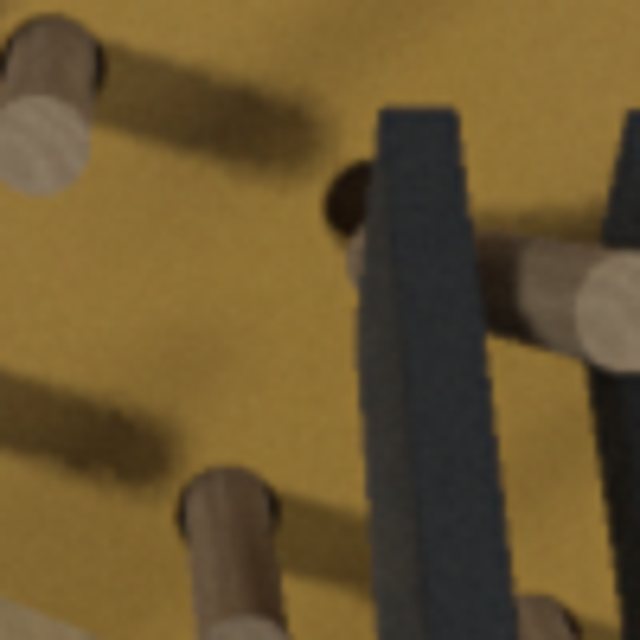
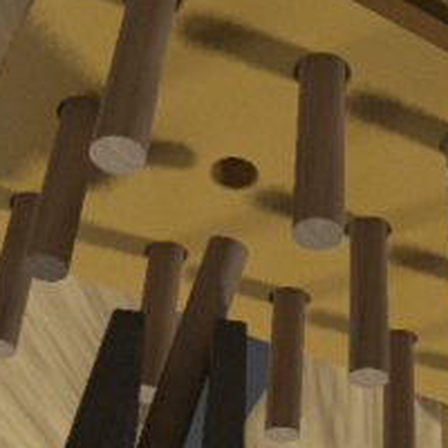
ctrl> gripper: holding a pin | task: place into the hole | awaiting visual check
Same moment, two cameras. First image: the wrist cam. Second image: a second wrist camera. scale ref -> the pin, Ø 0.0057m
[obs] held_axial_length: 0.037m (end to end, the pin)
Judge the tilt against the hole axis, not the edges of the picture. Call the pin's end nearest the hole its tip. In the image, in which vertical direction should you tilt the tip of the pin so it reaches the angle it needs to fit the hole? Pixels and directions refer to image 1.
Up
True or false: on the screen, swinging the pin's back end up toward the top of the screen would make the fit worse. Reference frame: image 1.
True
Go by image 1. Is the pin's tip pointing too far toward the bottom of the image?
Yes
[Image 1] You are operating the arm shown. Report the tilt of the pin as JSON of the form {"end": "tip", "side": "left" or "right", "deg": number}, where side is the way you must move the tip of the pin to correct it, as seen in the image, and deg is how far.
{"end": "tip", "side": "right", "deg": 12}
